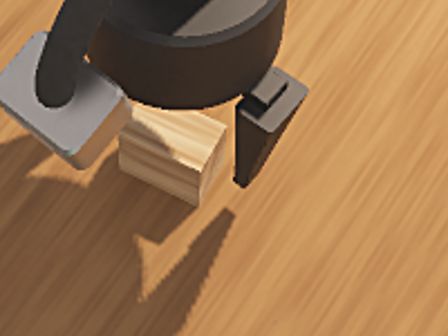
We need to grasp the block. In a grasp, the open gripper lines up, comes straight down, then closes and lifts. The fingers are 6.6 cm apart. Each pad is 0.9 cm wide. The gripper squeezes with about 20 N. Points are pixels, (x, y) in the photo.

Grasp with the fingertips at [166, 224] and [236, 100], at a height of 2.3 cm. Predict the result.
It's held firmly, and lifts cleanly.
